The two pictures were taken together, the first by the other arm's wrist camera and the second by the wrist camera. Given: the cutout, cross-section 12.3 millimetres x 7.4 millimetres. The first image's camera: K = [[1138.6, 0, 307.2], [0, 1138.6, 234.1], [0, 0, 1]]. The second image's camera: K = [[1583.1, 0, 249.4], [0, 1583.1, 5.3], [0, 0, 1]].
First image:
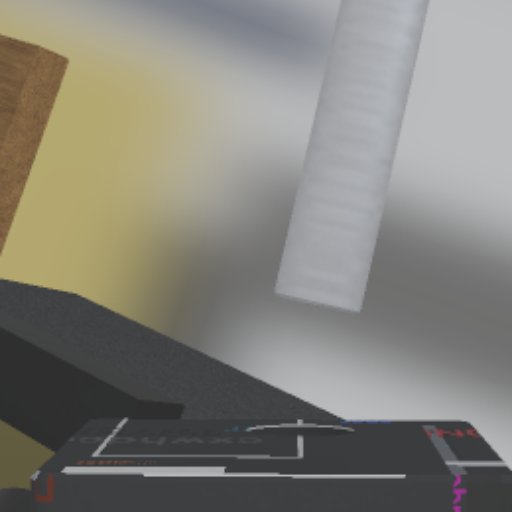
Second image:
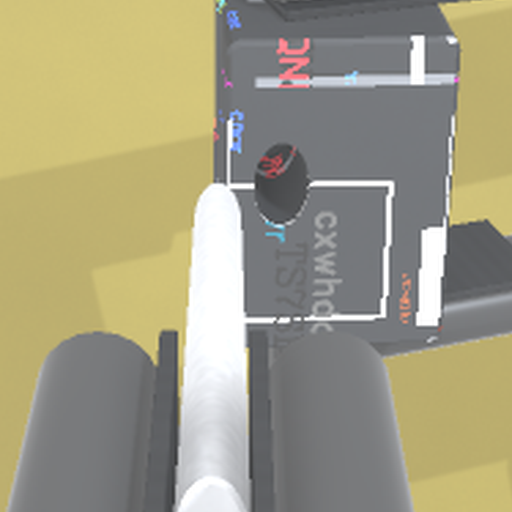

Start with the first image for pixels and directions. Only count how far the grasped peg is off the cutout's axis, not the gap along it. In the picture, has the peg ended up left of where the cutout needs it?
No
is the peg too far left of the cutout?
no
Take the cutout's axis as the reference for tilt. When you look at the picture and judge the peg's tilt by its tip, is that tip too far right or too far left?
The tip is too far left.
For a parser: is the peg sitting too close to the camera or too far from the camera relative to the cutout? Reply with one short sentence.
It is too far from the camera.
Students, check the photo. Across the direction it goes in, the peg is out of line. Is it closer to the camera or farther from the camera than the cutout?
Farther
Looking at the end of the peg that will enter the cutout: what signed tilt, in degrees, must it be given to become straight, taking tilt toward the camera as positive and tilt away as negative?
-4°
